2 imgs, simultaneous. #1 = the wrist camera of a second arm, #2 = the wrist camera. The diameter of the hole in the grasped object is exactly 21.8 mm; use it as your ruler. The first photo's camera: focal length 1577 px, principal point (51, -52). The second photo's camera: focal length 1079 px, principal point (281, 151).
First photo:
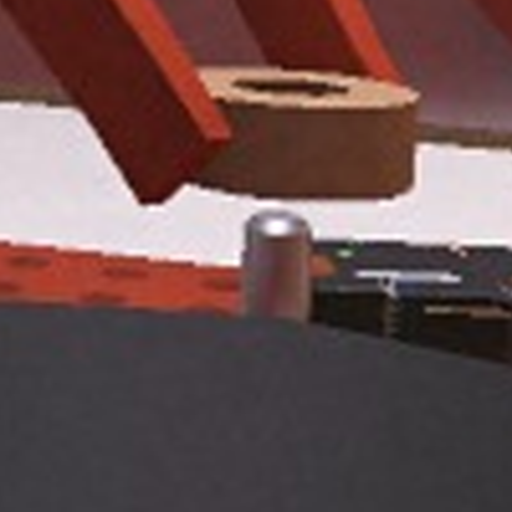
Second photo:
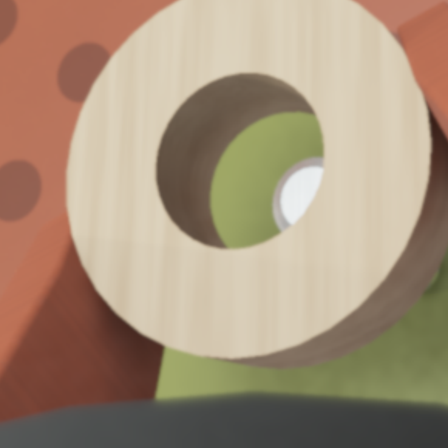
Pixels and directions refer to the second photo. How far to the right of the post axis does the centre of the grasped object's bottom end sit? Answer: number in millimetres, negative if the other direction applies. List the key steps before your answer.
Leading end at (285, 190), post at (311, 198)
Gap along the axis ≈ 7.2 mm
Pushed straight on, it lands at (303, 202)
Its miss has a component of 7.5 px to the left
Scale that way ≈ 6.85 px/mm
Offset = 7.5 / 6.85 = 1.1 mm
So: -1.1
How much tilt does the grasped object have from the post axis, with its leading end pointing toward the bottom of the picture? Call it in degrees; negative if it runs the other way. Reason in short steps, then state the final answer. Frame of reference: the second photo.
Leading end at (285, 190)
10 mm back along its center line: (258, 172)
If it were straight, that would be at (258, 172)
The difference has a component of 0.0 px toward the top of the picture
At about 7.78 px/mm, that's 0.0 / 7.78 = 0.0 mm
Its back end leans asin(0.0 / 10) = 0° that way
So: 0
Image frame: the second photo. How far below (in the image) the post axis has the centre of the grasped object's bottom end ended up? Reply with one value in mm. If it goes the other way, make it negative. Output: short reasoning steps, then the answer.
Leading end at (285, 190), post at (311, 198)
Gap along the axis ≈ 7.2 mm
Pushed straight on, it lands at (303, 202)
Its miss has a component of 3.5 px toward the bottom of the picture
Scale that way ≈ 7.03 px/mm
Offset = 3.5 / 7.03 = 0.5 mm
So: +0.5
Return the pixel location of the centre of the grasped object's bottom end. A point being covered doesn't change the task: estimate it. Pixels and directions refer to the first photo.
(285, 175)
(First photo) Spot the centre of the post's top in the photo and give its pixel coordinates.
(278, 215)
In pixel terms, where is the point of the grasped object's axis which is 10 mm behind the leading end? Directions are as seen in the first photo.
(288, 122)
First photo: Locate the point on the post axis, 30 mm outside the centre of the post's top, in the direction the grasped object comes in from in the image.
(287, 54)
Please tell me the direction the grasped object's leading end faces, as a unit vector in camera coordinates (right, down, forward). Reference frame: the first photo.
[-0.05, 1.00, 0.06]
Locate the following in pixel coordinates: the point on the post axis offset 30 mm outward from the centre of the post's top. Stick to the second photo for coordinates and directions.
(225, 140)
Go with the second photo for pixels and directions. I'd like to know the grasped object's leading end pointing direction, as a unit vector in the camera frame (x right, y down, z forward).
[0.35, 0.26, 0.90]
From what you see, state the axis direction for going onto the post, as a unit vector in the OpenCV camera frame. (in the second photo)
[0.35, 0.26, 0.90]
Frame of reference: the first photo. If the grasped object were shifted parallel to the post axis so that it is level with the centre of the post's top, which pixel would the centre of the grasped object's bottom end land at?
(283, 214)
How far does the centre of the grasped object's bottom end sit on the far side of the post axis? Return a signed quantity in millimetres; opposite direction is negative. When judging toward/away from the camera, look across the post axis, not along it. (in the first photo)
+0.9
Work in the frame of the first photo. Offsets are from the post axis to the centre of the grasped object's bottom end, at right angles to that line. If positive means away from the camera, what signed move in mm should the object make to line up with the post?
-0.9 mm
